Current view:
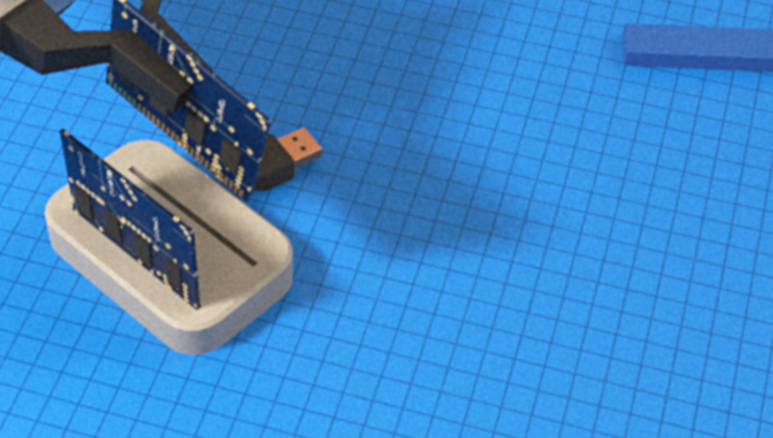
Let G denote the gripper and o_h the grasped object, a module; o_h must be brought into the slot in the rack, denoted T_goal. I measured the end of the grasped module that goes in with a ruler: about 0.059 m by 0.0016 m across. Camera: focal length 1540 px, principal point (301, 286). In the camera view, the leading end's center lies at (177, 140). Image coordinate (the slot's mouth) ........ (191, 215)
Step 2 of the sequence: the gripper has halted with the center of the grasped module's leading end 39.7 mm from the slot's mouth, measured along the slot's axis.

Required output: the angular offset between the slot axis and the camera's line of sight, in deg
41°

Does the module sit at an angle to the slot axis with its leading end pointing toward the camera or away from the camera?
Away

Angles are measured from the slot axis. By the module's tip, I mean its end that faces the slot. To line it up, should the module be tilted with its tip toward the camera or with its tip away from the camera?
Tilt it 11° with its tip toward the camera.

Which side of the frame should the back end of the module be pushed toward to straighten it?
Left

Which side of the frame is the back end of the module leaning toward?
Right

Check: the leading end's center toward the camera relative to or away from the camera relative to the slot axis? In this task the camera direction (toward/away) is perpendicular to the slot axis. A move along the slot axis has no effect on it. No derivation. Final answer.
Toward

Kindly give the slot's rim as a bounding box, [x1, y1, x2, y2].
[128, 166, 257, 266]

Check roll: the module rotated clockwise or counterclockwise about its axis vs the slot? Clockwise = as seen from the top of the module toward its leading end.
Counterclockwise

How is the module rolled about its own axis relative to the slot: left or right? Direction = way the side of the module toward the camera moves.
Right

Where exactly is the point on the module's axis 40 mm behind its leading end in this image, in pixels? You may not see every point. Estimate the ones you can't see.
(190, 61)

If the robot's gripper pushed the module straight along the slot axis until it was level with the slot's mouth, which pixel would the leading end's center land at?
(185, 226)

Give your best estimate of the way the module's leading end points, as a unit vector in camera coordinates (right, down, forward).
[-0.16, 0.47, 0.87]

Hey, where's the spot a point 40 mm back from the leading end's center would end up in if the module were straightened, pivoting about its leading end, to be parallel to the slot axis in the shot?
(168, 42)
